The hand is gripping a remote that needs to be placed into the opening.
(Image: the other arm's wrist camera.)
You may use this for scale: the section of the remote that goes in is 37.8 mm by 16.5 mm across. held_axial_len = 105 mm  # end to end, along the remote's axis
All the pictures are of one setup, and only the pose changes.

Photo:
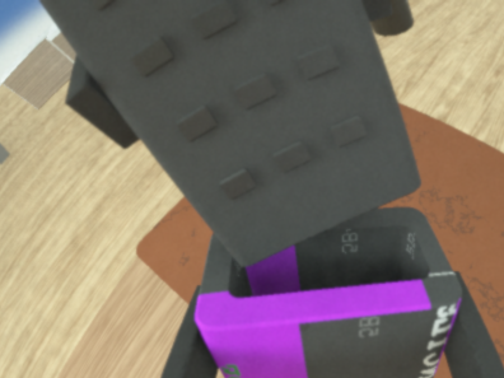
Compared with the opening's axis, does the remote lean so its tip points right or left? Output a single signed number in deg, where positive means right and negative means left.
+19.5

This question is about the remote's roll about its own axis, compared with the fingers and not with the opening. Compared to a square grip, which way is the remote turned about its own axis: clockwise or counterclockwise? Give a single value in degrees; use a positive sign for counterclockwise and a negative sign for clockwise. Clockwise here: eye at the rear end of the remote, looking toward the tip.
0.0

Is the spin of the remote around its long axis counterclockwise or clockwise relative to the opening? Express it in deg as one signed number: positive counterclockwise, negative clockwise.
+5.5
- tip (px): (323, 207)
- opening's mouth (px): (327, 257)
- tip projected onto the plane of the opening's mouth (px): (325, 236)

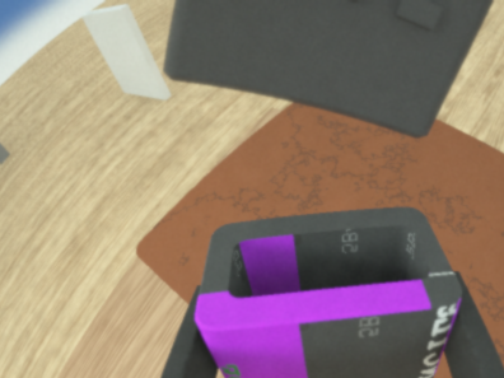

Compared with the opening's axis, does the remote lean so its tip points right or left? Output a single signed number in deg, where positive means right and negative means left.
-20.4

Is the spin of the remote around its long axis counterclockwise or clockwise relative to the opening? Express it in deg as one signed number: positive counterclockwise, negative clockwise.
-0.9
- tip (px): (299, 90)
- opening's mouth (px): (327, 257)
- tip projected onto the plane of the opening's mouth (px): (313, 257)

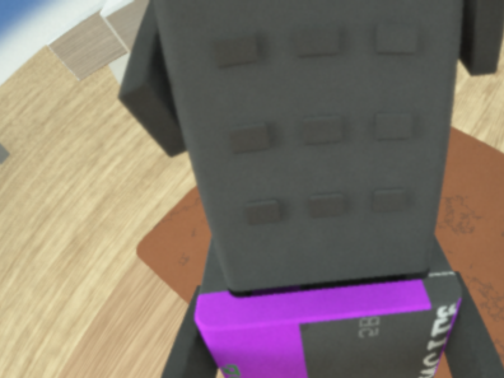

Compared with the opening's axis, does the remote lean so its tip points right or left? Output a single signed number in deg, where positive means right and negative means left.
+0.2

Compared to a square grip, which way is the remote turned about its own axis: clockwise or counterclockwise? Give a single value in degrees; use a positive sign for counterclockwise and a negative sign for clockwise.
0.0

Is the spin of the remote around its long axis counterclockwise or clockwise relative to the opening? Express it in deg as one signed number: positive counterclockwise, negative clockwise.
0.0
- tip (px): (326, 255)
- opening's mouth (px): (327, 257)
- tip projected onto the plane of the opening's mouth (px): (326, 258)

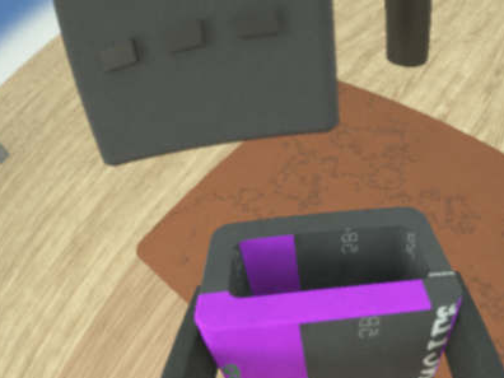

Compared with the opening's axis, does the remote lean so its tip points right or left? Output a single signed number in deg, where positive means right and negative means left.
+0.9

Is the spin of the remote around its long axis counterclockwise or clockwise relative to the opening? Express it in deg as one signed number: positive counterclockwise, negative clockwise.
-3.0
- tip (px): (220, 129)
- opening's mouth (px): (327, 257)
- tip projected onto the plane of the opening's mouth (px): (248, 255)

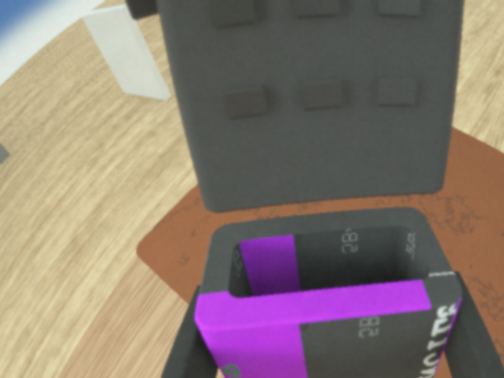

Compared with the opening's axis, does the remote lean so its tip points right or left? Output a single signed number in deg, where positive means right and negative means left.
0.0

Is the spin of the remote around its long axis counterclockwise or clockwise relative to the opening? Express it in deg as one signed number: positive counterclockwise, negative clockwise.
0.0
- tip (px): (322, 178)
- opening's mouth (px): (327, 257)
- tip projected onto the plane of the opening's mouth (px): (327, 257)

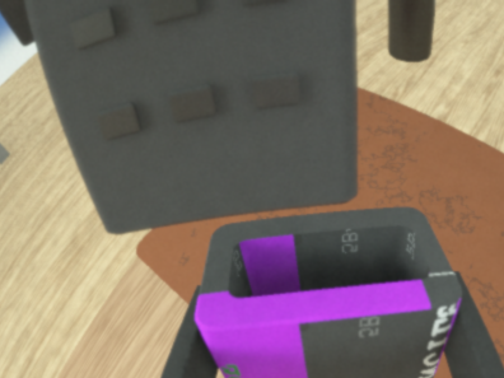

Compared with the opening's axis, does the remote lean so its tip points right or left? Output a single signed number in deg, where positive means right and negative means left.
0.0

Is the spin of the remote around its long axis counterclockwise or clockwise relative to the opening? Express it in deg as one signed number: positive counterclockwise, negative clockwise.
0.0
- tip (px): (228, 191)
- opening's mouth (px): (327, 257)
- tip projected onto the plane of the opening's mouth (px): (251, 283)

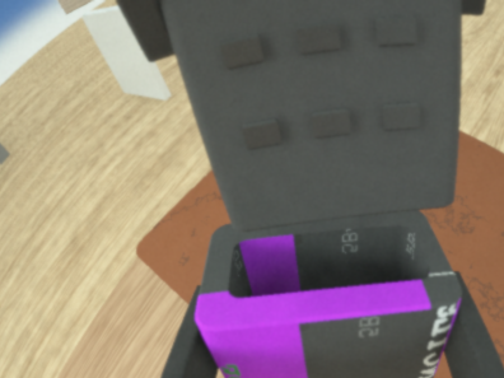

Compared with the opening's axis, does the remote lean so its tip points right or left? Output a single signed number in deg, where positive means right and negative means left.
+5.1

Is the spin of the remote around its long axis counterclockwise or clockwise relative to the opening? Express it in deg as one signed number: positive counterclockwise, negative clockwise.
-3.8
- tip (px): (341, 195)
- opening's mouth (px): (327, 257)
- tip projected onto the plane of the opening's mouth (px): (342, 250)

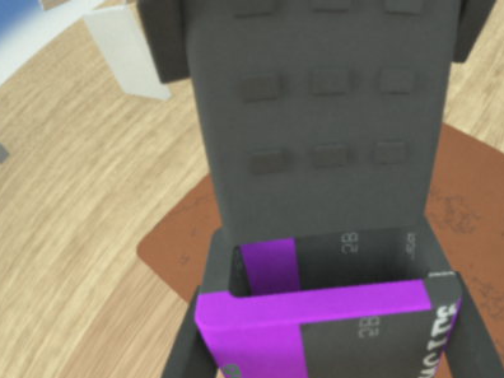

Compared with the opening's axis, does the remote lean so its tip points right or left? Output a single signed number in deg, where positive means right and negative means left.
-2.3

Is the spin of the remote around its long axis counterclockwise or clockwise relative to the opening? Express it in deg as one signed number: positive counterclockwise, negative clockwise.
+3.5
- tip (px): (322, 211)
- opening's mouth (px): (327, 257)
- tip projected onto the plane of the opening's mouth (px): (323, 237)
